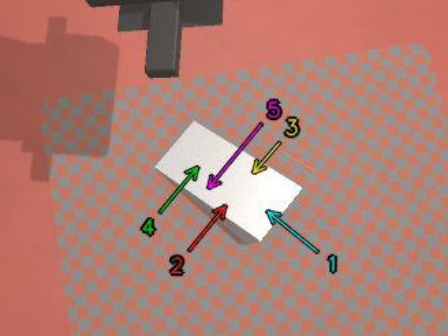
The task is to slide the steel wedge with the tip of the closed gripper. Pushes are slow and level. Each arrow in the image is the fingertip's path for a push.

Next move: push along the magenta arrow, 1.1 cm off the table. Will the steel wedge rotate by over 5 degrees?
Yes.
